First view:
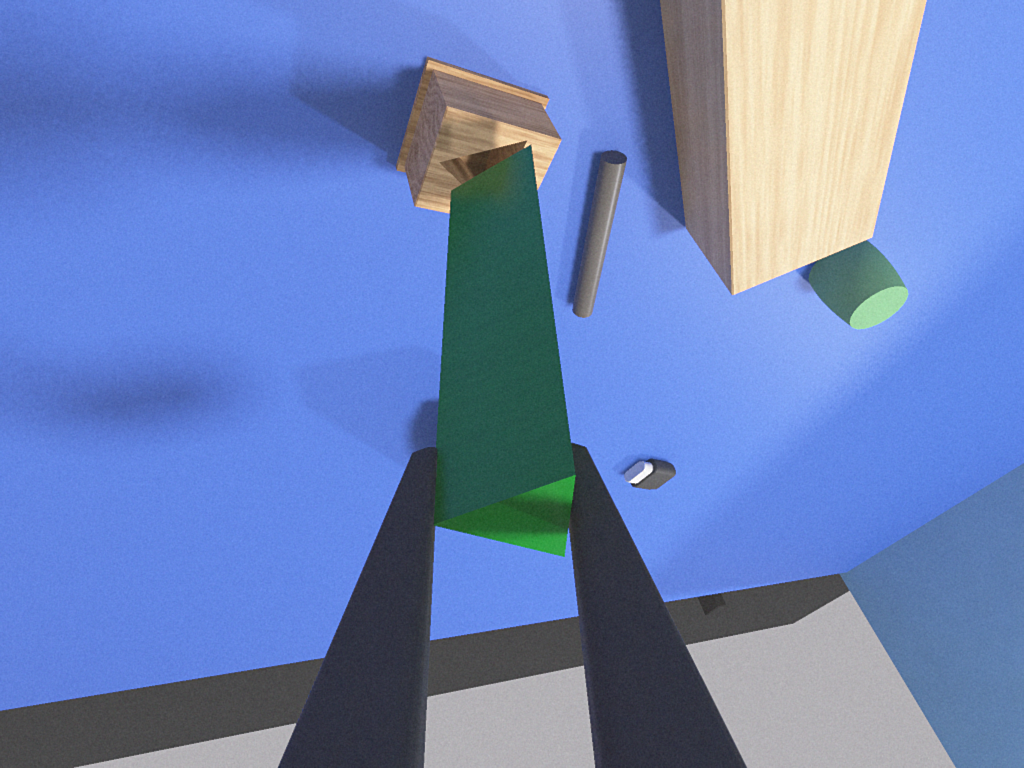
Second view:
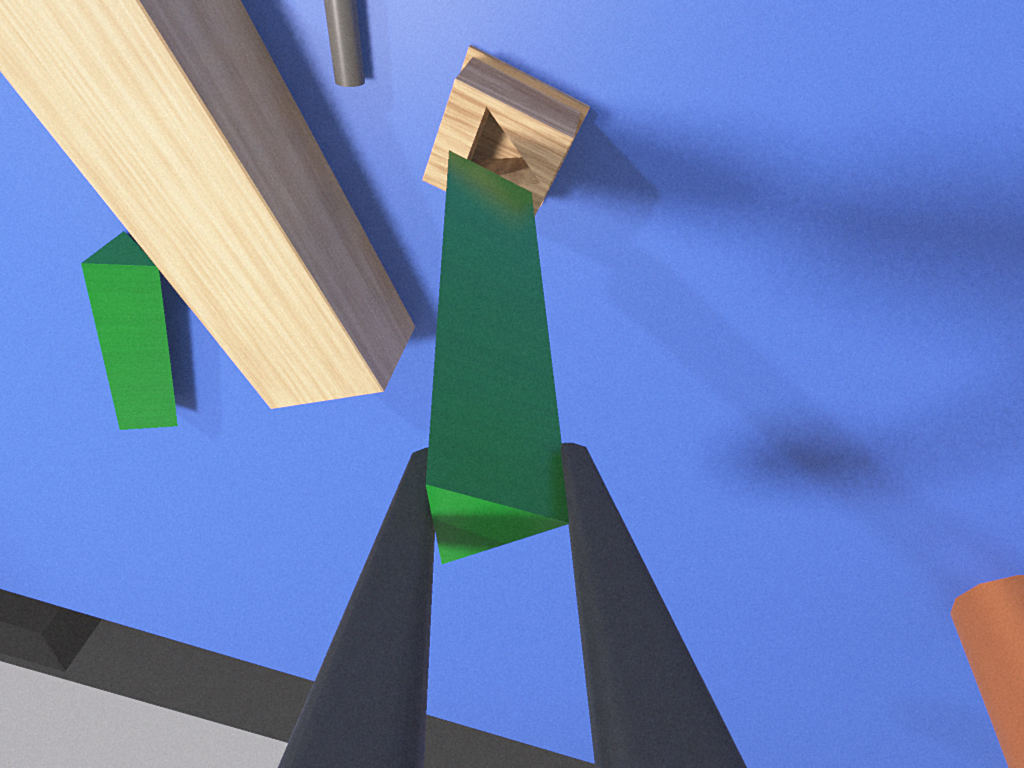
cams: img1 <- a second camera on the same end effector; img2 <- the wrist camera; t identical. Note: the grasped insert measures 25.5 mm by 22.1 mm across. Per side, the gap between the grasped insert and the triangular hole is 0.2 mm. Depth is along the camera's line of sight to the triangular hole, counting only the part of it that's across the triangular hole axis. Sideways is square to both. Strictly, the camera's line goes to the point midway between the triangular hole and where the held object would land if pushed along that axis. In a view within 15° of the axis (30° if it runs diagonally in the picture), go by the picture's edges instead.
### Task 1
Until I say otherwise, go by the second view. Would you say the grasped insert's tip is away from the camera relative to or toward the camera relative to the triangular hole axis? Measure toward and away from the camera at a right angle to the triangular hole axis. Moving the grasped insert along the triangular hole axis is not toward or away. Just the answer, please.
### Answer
Away
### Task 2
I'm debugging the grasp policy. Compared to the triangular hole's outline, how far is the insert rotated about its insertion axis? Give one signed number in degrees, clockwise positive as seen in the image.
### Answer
-23°
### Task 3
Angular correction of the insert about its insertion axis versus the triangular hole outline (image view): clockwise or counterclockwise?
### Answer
clockwise
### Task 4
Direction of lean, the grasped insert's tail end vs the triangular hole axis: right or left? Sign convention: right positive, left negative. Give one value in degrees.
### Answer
13
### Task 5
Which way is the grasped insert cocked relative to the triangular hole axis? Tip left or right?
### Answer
Left
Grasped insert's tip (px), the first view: (503, 189)
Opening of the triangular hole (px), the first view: (487, 174)
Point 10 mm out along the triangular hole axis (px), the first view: (494, 193)
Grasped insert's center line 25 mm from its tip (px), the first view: (507, 240)
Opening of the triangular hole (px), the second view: (494, 160)
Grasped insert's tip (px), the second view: (479, 193)
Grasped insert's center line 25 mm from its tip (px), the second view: (479, 245)
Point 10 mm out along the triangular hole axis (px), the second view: (487, 175)
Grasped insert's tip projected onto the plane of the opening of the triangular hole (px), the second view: (488, 172)
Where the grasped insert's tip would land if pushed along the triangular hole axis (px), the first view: (492, 162)
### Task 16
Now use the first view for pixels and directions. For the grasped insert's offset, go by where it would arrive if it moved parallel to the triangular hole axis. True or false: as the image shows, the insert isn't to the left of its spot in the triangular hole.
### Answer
True
